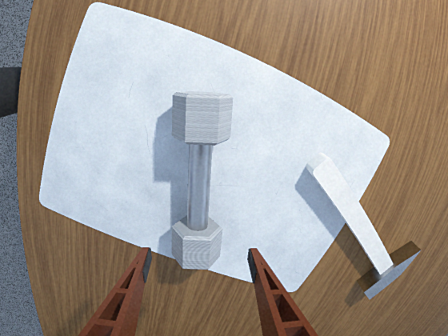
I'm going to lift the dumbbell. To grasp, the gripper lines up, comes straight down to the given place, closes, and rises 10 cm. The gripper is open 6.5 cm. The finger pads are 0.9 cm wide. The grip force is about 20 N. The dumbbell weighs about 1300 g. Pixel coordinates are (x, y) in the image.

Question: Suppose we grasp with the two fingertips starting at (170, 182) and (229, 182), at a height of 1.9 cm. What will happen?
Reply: It's held firmly, and lifts cleanly.
